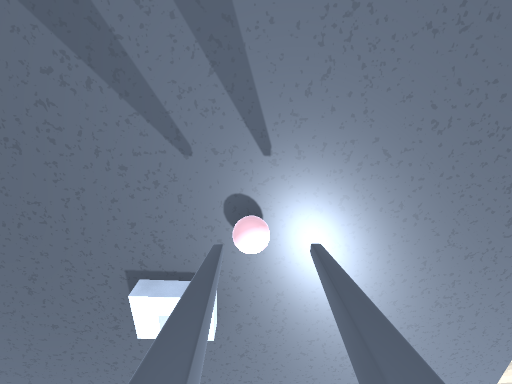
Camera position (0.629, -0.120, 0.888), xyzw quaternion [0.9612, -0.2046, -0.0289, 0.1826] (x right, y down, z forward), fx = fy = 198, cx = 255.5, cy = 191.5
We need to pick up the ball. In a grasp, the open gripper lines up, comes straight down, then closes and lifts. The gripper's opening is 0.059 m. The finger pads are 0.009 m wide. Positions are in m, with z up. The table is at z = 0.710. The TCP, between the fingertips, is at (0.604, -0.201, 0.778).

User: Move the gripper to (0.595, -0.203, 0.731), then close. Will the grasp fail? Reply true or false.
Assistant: true
